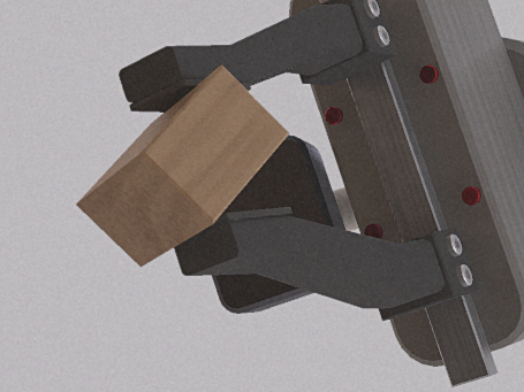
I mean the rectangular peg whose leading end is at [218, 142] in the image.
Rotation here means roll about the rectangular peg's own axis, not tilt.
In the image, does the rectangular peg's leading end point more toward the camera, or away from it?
Toward

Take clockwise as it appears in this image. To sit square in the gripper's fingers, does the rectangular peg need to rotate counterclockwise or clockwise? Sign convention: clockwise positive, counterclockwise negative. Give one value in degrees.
31
